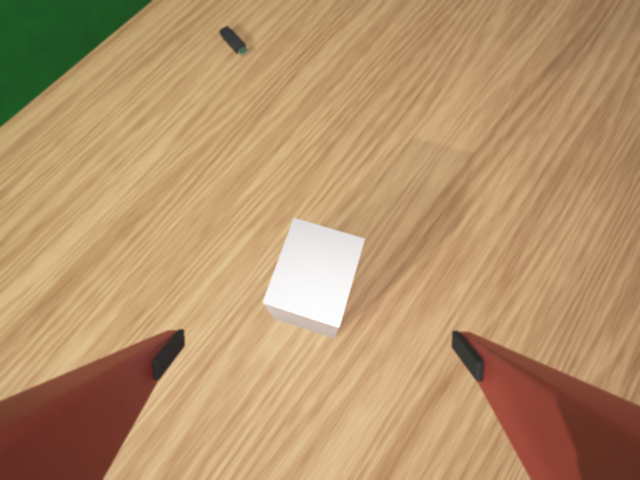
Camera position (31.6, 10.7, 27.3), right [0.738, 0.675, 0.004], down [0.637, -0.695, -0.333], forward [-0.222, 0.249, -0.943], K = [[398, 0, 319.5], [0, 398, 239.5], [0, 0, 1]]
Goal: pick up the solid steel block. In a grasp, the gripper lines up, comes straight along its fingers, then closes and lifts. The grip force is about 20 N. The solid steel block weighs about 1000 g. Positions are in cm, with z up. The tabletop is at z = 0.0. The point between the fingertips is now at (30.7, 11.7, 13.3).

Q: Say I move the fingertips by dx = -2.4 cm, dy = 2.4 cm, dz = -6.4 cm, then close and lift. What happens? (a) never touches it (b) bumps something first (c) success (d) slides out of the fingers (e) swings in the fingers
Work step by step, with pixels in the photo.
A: Open fingertips: (228, 282) and (402, 283)
Their height above the table: 6.9 cm
Way in: clear.
Between the pads: nothing. They close 0.9 cm short of it.
Answer: a
